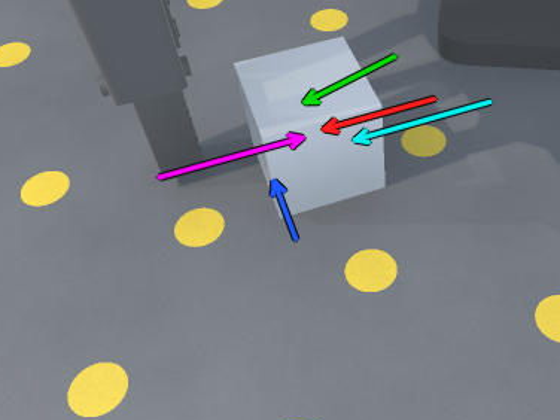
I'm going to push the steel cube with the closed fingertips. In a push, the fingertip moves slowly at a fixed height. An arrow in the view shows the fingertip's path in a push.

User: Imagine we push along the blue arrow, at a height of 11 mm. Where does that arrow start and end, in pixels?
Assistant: From [295, 238] to [274, 181]

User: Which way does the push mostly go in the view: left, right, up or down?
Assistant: up

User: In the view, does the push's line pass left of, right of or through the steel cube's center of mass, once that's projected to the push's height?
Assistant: Left of it

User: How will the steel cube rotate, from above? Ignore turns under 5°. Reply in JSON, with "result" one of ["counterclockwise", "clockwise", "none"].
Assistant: {"result": "clockwise"}
